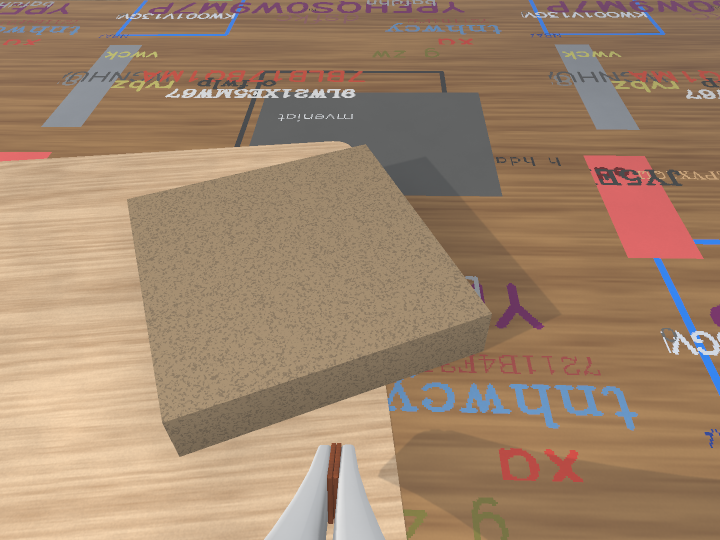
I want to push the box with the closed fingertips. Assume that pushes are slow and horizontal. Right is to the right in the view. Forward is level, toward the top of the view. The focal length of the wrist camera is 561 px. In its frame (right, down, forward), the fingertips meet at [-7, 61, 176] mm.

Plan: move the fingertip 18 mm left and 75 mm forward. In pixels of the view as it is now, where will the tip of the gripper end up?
[299, 290]

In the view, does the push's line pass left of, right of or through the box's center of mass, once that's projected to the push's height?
Through it

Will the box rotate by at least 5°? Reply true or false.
false

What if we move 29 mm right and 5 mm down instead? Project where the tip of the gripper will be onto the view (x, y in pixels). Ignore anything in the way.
[430, 470]
